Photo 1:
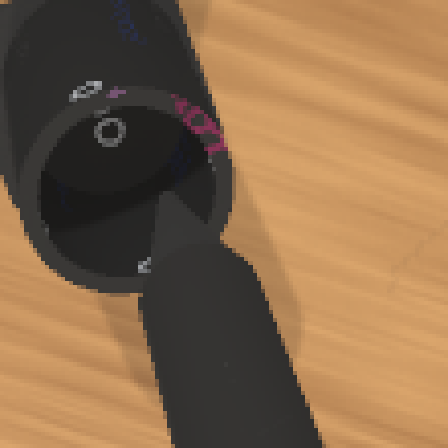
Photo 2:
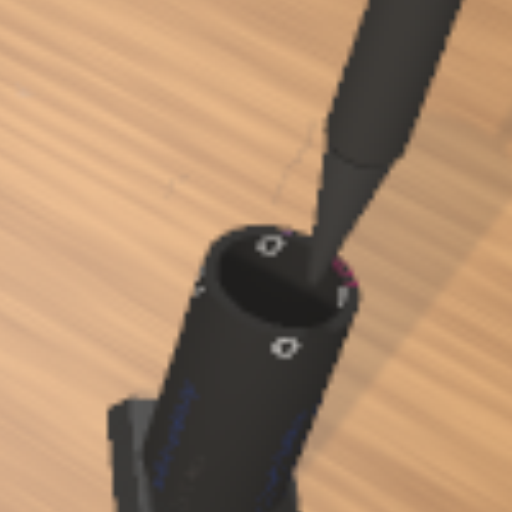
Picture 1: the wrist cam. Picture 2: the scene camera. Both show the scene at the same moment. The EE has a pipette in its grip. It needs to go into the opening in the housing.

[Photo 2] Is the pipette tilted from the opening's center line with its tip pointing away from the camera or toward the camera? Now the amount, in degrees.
0°
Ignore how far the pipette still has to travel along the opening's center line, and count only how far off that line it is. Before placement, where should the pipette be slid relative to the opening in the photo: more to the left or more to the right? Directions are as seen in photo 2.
It should be slid more to the left.
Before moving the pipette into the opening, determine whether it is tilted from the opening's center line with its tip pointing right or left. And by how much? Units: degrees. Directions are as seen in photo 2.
0°
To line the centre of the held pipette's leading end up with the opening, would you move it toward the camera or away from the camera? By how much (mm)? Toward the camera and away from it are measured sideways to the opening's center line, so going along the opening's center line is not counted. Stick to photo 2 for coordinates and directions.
away, 0.1 mm
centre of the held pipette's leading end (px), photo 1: (167, 200)
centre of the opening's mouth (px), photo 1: (126, 193)
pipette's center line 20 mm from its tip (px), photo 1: (193, 282)
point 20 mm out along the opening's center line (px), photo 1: (148, 274)
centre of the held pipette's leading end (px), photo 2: (313, 279)
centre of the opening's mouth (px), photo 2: (281, 280)
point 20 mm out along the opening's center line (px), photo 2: (323, 165)
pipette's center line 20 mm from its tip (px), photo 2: (355, 163)
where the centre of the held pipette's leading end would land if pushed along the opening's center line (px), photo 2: (308, 291)
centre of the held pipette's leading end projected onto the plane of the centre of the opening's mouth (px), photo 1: (165, 192)
